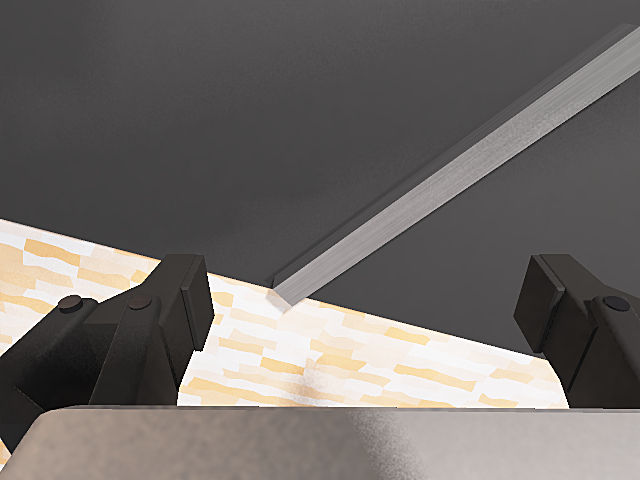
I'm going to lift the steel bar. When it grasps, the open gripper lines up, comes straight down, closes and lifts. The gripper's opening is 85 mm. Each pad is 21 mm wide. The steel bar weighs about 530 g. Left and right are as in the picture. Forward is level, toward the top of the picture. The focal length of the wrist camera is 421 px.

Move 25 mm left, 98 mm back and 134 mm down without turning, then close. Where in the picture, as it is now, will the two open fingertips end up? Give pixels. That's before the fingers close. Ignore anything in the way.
(240, 279) and (367, 279)

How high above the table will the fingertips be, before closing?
8 mm

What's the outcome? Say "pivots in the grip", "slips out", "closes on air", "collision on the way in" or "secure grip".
pivots in the grip
